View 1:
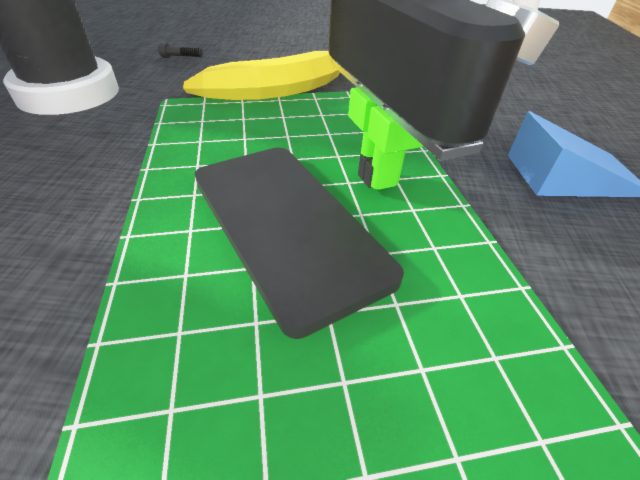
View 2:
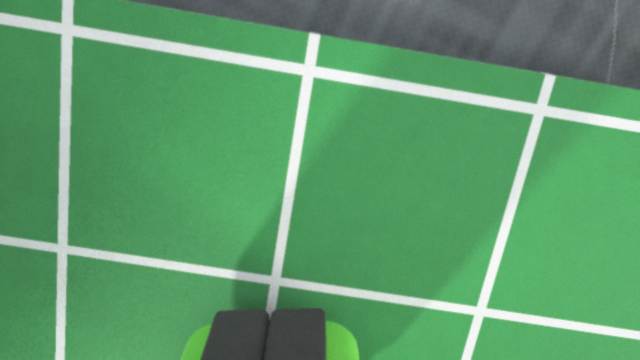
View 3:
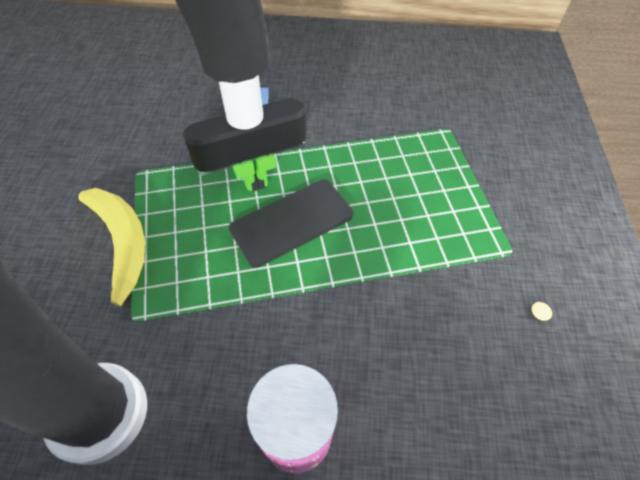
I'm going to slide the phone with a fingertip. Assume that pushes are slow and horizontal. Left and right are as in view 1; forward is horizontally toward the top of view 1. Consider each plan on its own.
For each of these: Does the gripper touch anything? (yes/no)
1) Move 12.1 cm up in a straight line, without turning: no
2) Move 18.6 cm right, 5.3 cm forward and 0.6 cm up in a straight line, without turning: yes
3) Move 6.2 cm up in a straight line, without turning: no
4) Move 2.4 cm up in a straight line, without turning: no
